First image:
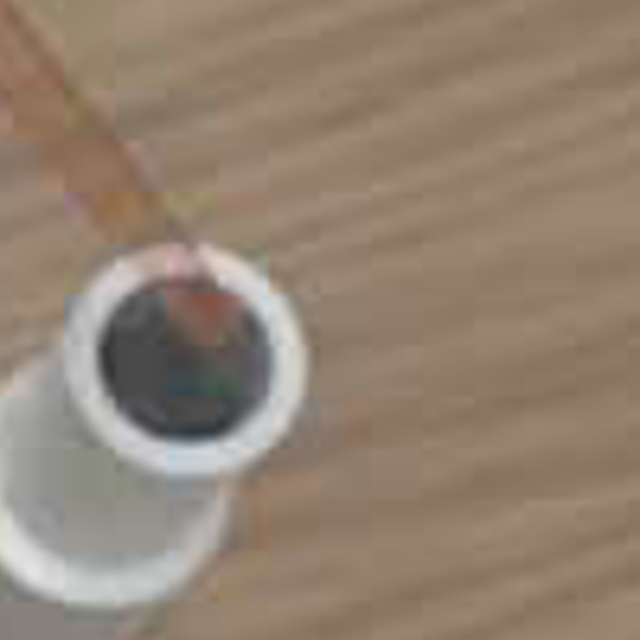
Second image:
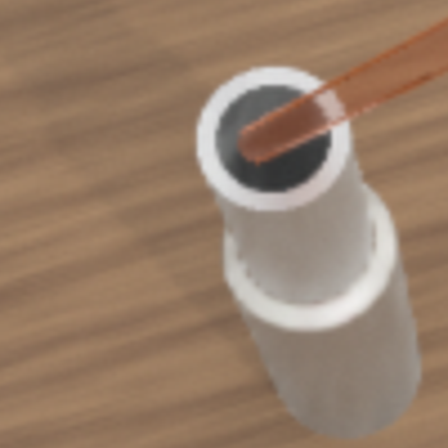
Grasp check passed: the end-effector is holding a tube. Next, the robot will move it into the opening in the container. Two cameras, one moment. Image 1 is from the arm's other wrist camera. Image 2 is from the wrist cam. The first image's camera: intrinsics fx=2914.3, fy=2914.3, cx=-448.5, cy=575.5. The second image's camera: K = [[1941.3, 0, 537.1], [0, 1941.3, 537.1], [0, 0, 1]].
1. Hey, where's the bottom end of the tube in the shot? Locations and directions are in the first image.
(213, 321)

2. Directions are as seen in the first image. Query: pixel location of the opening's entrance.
(185, 359)

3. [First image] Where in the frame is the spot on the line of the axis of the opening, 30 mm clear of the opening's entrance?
(287, 223)

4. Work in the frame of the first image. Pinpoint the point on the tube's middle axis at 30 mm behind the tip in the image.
(64, 128)

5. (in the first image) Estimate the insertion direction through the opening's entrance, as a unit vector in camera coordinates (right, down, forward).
[0.00, 0.21, 0.98]

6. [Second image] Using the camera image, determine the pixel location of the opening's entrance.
(273, 138)

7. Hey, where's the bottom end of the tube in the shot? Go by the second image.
(255, 143)

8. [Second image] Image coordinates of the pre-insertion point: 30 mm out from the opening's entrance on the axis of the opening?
(232, 12)

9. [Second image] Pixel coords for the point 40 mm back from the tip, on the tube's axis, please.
(416, 61)

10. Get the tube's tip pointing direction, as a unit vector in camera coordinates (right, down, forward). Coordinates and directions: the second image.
[-0.50, 0.02, 0.87]

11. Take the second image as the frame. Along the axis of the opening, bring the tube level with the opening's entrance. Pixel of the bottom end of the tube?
(259, 154)

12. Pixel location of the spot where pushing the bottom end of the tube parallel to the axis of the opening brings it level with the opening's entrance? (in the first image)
(204, 333)

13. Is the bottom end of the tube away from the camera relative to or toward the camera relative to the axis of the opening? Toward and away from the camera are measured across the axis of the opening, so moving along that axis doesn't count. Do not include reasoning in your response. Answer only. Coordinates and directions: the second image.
Toward

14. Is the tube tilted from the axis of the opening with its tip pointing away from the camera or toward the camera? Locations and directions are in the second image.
Away

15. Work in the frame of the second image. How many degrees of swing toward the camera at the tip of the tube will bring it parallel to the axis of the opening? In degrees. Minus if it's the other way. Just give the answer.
21

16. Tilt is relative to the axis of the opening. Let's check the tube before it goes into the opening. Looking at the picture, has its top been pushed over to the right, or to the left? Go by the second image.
Right

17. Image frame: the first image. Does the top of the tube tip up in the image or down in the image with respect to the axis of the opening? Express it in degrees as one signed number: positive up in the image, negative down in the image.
9

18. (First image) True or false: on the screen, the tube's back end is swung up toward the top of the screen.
True
